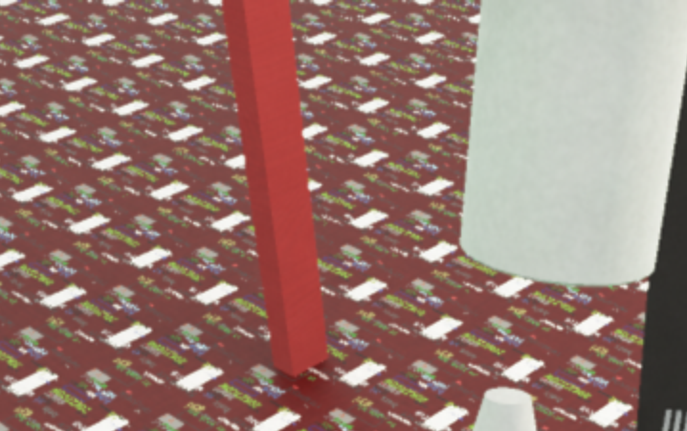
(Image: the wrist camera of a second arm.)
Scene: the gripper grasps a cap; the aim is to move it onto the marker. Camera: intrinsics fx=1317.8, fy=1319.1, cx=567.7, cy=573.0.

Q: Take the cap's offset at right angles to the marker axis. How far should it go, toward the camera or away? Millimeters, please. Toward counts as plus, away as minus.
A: +4 mm

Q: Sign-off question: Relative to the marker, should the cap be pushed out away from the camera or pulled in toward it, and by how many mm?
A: In toward the camera, 4 mm

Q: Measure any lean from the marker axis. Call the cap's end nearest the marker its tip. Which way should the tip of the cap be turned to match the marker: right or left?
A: Right

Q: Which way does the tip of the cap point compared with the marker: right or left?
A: Left

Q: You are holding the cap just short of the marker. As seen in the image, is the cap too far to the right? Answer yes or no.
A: Yes

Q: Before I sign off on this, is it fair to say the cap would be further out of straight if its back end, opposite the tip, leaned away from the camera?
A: No

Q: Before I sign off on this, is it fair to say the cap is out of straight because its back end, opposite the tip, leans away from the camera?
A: No
